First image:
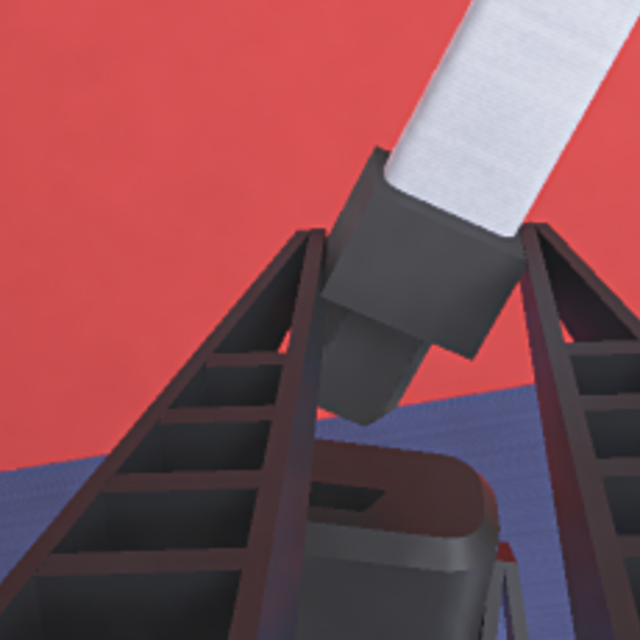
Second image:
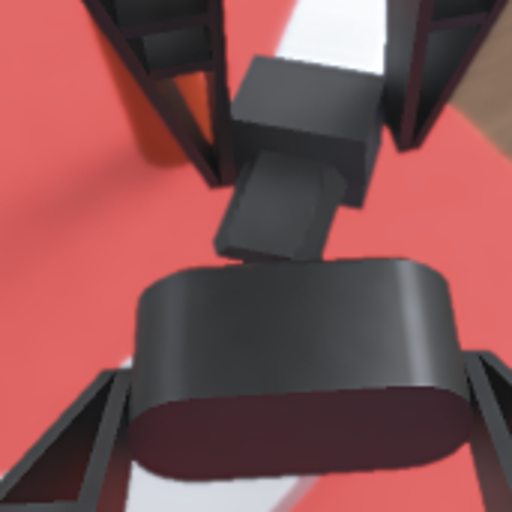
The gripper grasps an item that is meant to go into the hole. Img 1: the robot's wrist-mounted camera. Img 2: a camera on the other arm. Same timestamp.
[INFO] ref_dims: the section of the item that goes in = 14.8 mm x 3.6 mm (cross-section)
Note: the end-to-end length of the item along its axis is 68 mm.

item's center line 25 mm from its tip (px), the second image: [309, 127]
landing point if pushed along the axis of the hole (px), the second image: [261, 312]
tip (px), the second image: [260, 259]
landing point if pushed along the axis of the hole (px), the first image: [327, 460]
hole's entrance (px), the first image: [323, 494]

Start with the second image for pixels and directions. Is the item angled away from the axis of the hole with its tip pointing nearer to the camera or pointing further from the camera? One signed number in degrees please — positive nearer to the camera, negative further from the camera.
+3

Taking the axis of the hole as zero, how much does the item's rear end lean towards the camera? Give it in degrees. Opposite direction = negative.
-3
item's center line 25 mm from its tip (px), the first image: [425, 244]

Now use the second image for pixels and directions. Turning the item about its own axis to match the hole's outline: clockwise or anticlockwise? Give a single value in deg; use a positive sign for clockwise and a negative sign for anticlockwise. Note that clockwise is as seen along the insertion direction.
0
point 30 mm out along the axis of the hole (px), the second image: [253, 104]

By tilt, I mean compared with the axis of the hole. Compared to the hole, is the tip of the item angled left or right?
Left.
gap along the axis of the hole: 8 mm
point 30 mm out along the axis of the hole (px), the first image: [358, 282]

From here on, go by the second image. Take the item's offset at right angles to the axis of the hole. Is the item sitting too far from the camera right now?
Yes
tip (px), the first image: [336, 407]
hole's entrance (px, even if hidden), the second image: [259, 284]

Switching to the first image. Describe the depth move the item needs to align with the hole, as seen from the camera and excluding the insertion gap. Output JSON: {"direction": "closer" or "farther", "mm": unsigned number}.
{"direction": "closer", "mm": 6}

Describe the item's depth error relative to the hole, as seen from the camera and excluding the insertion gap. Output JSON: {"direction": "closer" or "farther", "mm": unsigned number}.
{"direction": "farther", "mm": 6}
